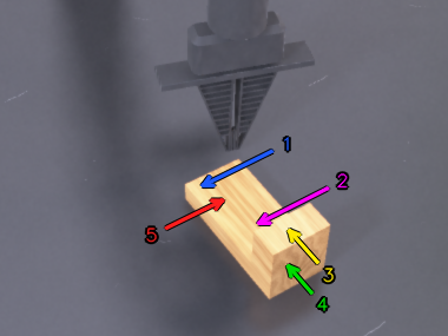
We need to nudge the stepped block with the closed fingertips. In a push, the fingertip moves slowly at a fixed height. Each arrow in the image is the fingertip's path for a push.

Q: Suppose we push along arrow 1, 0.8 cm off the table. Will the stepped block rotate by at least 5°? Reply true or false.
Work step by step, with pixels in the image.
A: The push goes from [271, 151] to [203, 185].
In the image, it goes mostly left.
The center of mass is at [264, 231]. Projected to the push's height, it's at [264, 239].
The push's line passes above the center of mass.
Pushing left, above the center of mass, turns it counterclockwise.
Answer: true
